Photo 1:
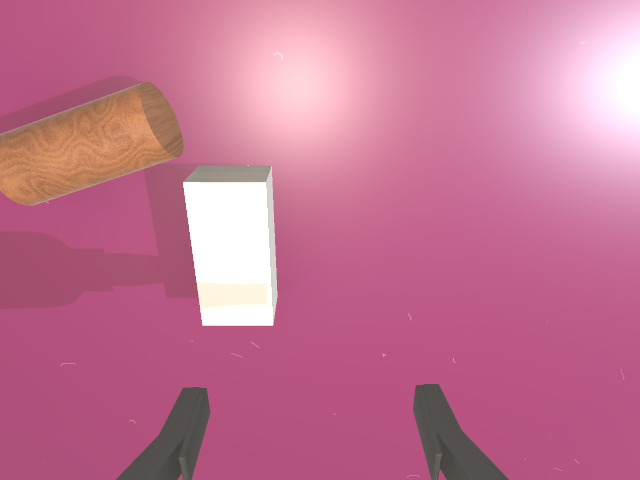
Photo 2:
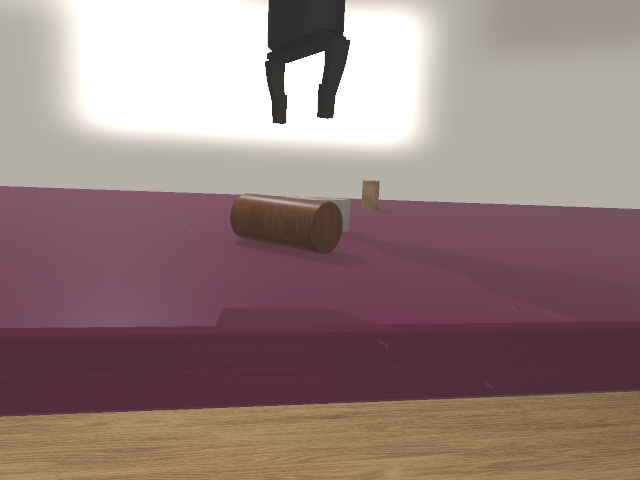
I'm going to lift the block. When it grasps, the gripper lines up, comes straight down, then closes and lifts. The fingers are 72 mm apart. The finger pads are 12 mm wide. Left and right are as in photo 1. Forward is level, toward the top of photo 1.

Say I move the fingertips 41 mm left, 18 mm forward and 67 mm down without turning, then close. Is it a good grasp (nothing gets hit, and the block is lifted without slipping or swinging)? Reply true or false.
false
